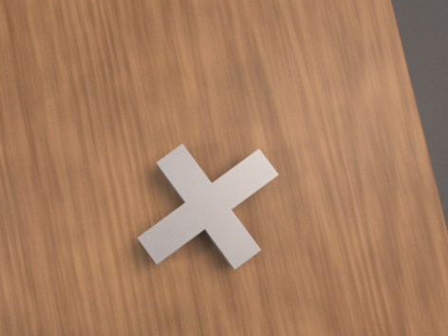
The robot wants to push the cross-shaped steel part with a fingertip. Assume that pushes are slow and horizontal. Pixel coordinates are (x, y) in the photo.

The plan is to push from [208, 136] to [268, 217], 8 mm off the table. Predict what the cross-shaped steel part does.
It slides, and turns clockwise by about 50° (seen from above).
